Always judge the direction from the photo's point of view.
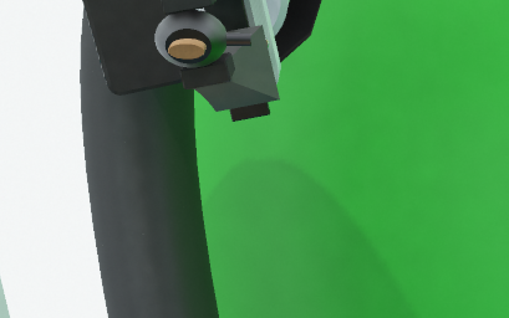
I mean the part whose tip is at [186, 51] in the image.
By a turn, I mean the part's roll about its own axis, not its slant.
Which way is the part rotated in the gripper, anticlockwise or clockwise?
Clockwise
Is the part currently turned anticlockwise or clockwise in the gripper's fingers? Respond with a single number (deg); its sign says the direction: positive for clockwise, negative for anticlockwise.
+11
